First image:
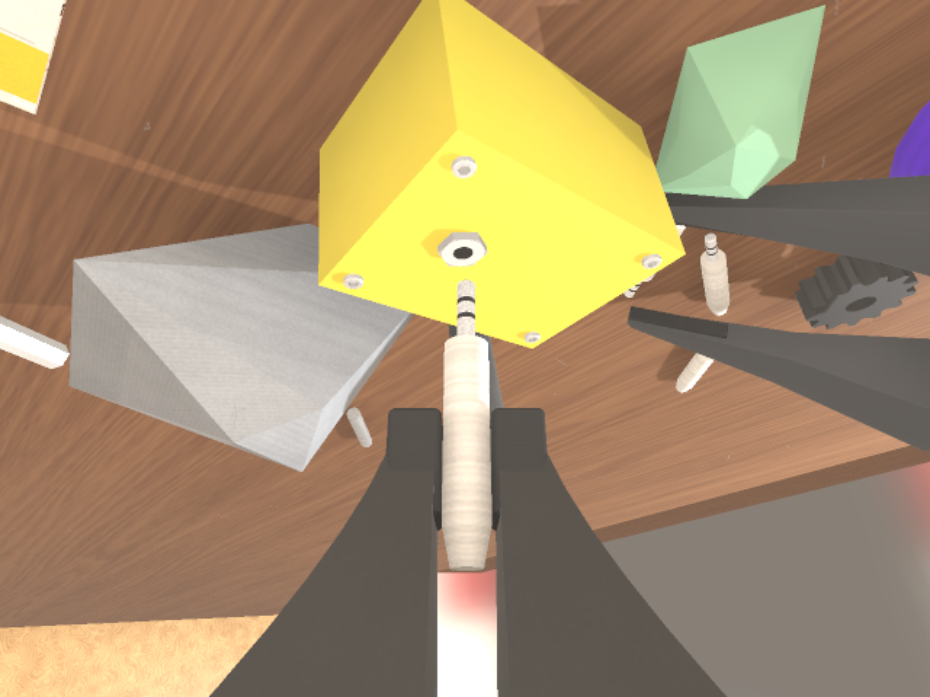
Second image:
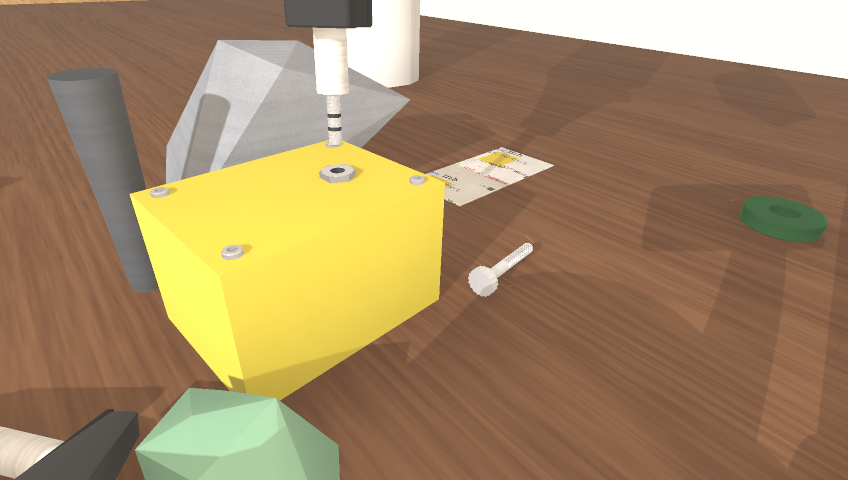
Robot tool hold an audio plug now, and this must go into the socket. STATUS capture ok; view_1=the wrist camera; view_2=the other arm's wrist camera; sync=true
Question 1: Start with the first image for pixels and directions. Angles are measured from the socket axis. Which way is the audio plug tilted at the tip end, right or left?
Right
